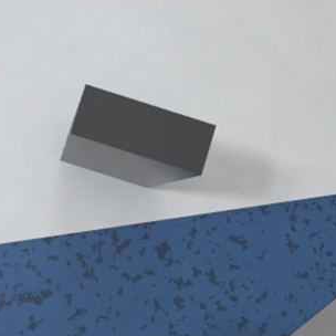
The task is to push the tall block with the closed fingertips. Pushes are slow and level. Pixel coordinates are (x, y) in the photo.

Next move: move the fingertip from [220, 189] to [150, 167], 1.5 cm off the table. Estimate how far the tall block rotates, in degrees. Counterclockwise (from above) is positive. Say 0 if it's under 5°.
0
